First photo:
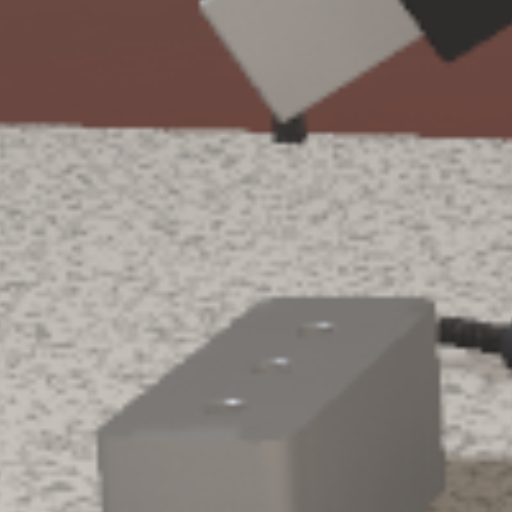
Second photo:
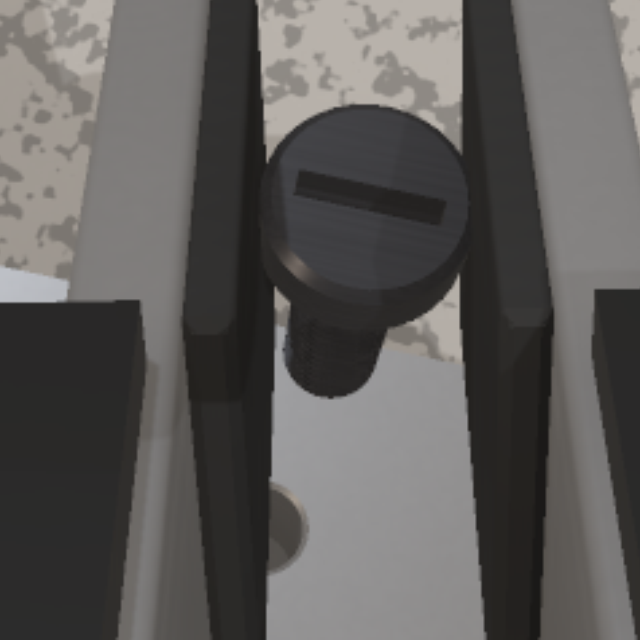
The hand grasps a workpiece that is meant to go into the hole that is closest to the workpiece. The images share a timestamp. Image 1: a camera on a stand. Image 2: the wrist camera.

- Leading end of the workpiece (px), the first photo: (290, 140)
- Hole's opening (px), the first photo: (315, 329)
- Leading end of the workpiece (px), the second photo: (329, 355)
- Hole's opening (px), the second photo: (259, 527)
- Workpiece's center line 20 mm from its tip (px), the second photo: (369, 201)
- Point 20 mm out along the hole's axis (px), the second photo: (279, 433)
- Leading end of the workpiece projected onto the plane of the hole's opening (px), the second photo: (293, 495)
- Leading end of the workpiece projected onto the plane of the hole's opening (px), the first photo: (301, 326)

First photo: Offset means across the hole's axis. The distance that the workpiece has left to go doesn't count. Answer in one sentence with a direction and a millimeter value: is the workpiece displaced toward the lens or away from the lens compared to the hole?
It is displaced 2.4 mm away from the lens.

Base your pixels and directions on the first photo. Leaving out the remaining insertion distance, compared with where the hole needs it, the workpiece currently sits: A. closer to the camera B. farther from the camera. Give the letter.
B

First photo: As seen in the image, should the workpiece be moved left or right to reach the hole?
Right

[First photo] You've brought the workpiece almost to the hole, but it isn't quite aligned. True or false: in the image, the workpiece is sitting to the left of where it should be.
True
